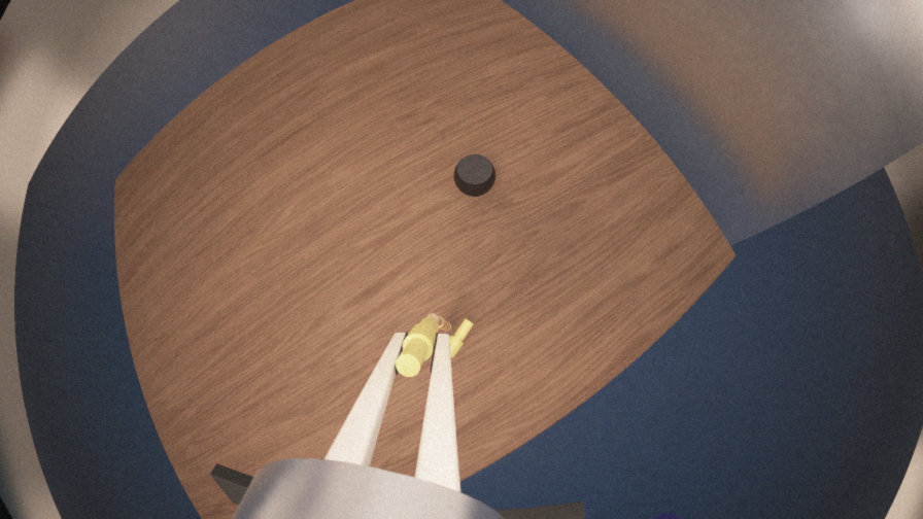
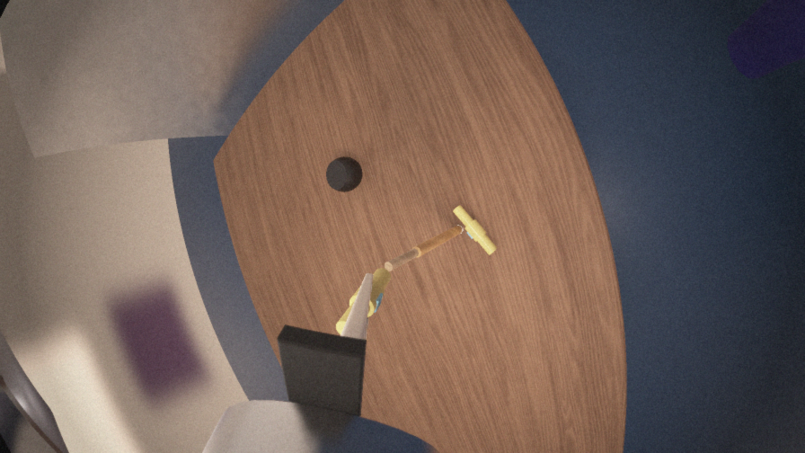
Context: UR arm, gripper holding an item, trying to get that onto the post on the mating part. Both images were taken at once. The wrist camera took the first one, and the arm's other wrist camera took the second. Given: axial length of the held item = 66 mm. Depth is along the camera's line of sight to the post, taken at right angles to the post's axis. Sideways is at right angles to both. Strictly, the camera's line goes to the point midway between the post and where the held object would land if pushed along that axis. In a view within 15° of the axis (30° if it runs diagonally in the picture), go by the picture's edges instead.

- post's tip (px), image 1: (432, 318)
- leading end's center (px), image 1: (429, 325)
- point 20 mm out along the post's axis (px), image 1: (428, 316)
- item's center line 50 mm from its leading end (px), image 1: (414, 353)
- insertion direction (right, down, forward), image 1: [0.00, 0.24, 0.97]
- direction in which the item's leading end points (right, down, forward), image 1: [0.04, -0.08, 1.00]
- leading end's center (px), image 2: (382, 275)
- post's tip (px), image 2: (387, 267)
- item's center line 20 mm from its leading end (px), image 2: (373, 288)
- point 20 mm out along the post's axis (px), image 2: (371, 275)
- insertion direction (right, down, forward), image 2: [0.53, -0.19, 0.83]
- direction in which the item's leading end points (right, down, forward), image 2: [0.24, -0.30, 0.92]
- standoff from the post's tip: 13.0 mm
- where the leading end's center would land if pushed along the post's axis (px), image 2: (393, 270)
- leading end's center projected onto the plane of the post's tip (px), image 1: (431, 326)
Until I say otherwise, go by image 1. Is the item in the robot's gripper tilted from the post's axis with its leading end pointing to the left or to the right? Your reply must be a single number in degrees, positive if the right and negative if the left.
+2
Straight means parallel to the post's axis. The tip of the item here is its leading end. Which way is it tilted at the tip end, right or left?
right
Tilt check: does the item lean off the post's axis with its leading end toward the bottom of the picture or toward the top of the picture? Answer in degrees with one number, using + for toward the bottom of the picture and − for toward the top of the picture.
-19
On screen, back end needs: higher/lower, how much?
Higher, 19°
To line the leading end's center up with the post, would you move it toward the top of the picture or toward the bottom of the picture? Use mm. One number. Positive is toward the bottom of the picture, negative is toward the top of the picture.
-5.7
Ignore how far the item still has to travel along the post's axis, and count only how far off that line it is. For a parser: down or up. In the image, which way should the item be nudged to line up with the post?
up
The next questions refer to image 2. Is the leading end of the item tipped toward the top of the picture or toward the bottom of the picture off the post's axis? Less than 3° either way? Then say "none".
up
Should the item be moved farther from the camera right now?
Yes
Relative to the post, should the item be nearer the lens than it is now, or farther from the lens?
Farther
